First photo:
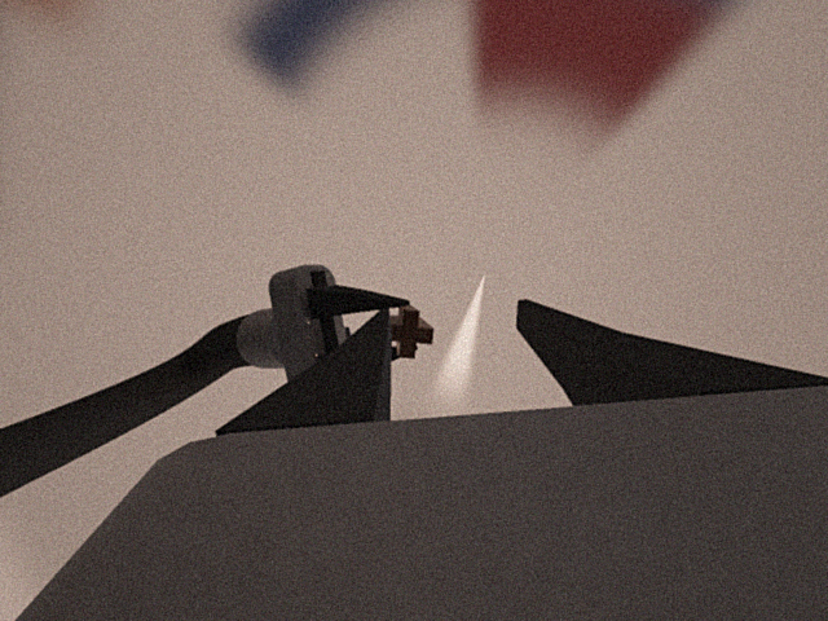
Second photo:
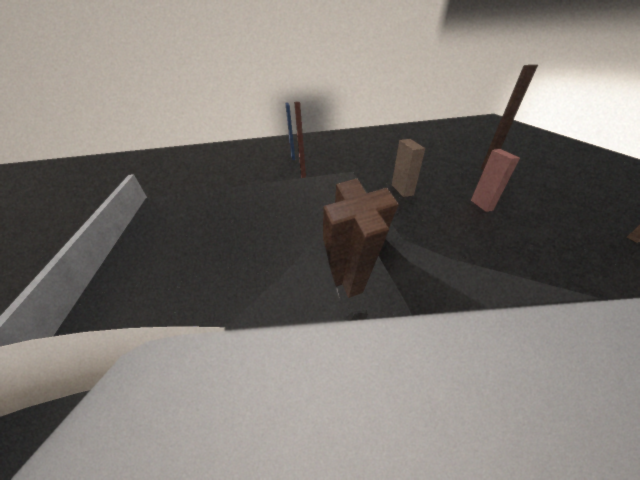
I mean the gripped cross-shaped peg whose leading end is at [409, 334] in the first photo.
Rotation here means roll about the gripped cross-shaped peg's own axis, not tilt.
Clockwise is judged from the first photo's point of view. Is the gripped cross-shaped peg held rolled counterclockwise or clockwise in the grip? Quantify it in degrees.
Clockwise, 15.7°
